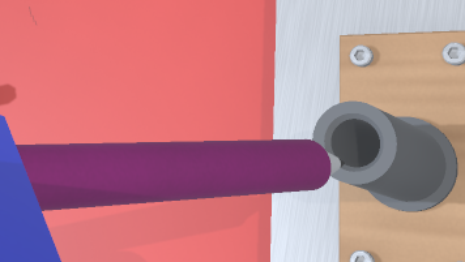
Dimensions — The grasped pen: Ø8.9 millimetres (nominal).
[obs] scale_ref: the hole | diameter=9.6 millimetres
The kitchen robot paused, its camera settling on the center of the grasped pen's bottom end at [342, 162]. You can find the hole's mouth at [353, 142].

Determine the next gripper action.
Tilt the grasped pen's tail end 12° toward the top of the picture and 5° to the near side, pivoting on its leading end. Move the grasped pen 4 mm toward the top of the picture and 5 mm to the far side. Then slide it straight in.
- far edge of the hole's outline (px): [330, 133]
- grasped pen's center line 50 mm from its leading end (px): [168, 171]
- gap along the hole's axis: 14 mm
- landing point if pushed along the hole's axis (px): [370, 173]
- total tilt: 13°
